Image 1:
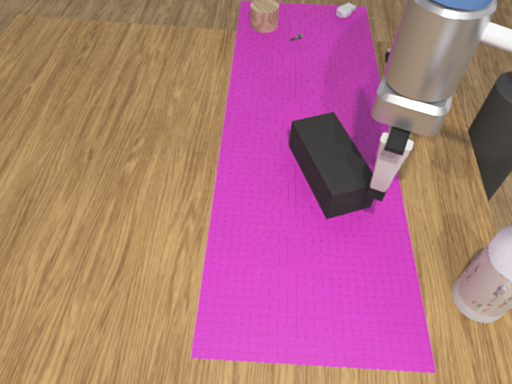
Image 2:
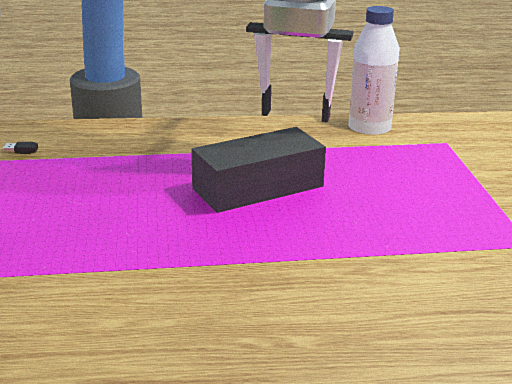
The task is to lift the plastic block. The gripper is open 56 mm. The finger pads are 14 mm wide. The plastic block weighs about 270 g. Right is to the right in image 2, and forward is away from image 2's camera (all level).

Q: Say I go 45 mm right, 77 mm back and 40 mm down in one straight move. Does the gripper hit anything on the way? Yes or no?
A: Yes
